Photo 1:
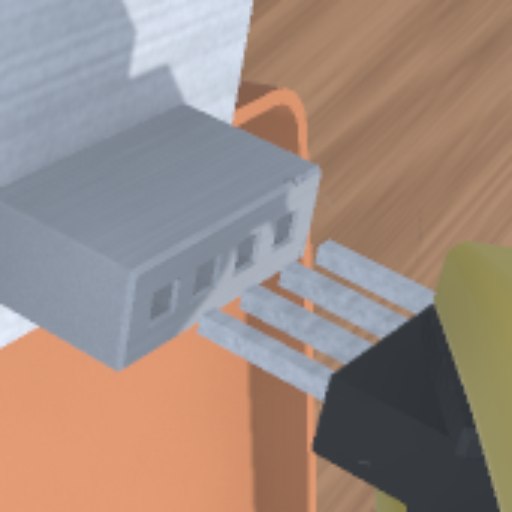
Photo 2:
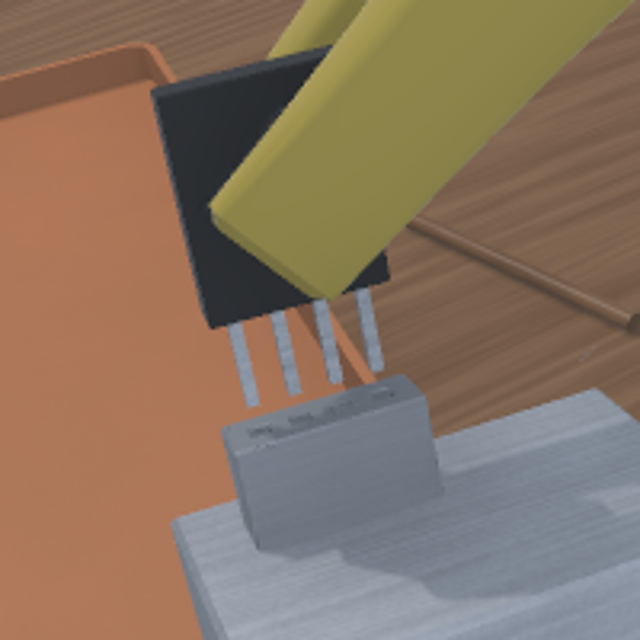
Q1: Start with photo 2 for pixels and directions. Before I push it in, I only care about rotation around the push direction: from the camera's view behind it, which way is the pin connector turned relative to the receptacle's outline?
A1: Clockwise

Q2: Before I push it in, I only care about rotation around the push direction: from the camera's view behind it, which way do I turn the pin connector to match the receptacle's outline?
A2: Counterclockwise
